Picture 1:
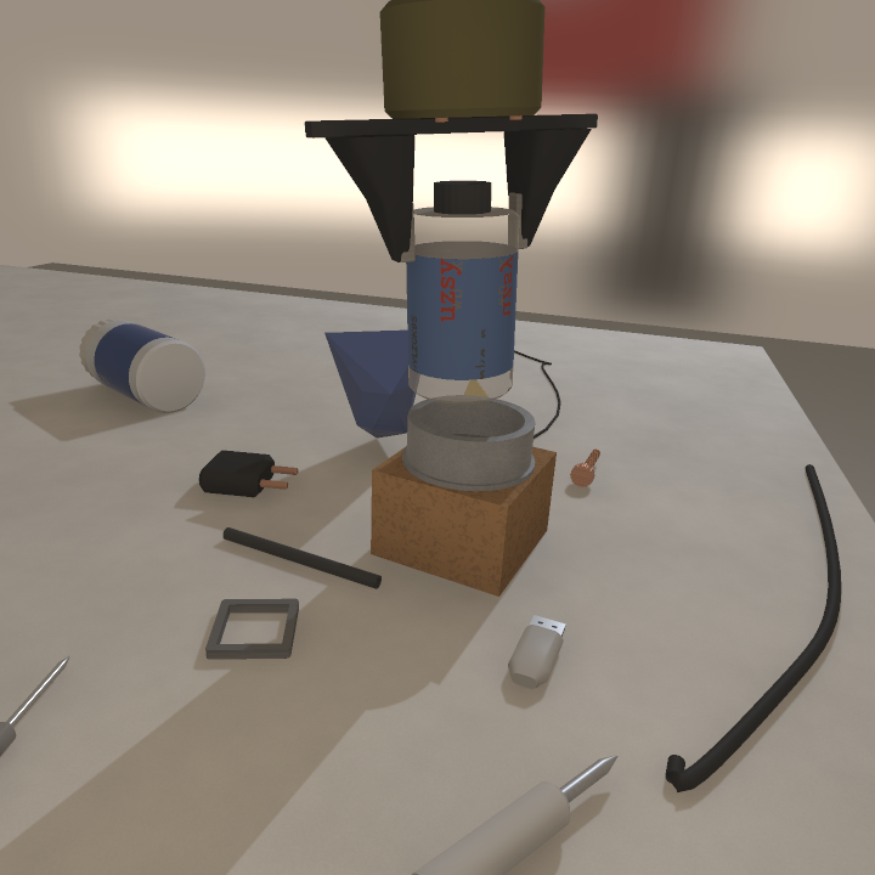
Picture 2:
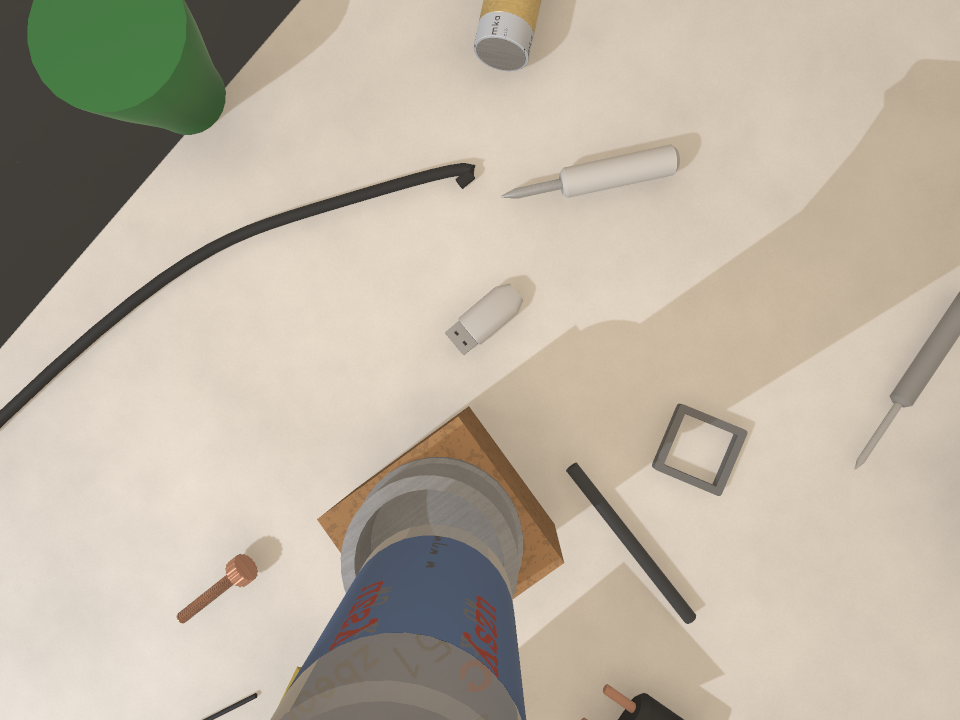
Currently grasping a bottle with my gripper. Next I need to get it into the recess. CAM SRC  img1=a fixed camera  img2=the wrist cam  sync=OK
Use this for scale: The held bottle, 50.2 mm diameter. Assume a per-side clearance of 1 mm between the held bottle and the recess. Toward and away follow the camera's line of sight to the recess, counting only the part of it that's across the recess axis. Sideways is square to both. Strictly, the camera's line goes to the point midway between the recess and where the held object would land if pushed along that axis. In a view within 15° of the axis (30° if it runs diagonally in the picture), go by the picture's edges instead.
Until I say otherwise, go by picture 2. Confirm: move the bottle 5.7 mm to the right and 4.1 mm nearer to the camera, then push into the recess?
Not yet. That move goes the wrong way. Swing the bottle's rear end 3 degrees to the left, pivoting on its leading end. Shift the bottle 5.7 mm to the left and 4.1 mm nearer to the camera. Then guide it straight in.
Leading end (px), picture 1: (460,386)
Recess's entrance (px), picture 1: (471,416)
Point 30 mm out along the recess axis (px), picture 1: (475,357)
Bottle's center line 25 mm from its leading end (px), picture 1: (461,336)
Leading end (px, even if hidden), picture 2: (433,601)
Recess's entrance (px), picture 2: (428,565)
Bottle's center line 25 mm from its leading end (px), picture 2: (423,645)
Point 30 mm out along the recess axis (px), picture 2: (411,606)
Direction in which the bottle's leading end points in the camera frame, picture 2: [0.00, 0.00, 1.00]
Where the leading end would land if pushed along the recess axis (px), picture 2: (439,582)
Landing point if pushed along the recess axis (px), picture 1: (458,413)
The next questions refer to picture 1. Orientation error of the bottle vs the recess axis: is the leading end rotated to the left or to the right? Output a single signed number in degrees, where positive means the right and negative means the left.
+3
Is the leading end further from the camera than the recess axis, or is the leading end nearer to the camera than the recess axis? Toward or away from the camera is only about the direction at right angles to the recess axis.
Further
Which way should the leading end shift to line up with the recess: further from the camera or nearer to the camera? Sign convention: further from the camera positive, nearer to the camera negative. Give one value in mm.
-3.0
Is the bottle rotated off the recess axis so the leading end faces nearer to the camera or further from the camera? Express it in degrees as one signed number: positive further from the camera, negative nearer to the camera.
+1
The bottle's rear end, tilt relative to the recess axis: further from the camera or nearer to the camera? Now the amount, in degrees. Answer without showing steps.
1 degree nearer
